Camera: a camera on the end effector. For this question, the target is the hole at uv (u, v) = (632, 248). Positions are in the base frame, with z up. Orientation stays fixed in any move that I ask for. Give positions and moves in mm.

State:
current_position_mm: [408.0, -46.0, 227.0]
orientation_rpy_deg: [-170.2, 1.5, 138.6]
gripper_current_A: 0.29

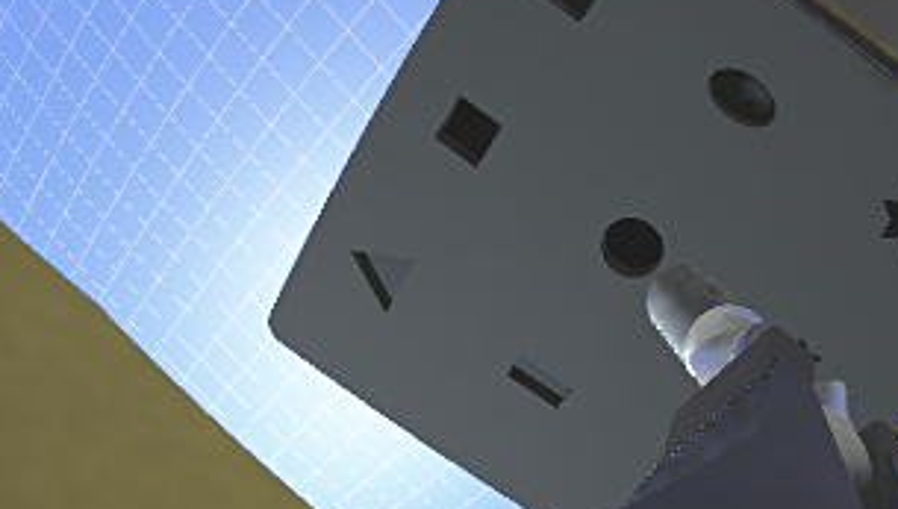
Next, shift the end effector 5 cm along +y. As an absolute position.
[408.0, 4.0, 227.0]
